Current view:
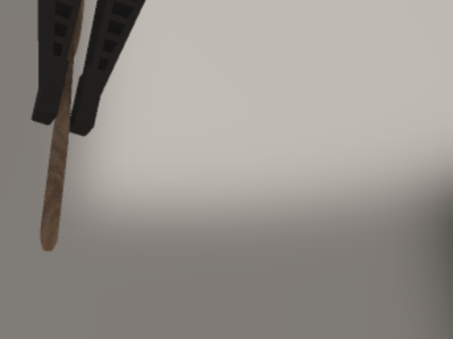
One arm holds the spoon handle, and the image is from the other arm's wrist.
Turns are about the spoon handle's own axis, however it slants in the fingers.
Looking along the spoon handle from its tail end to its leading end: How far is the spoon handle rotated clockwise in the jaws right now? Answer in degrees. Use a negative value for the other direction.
18
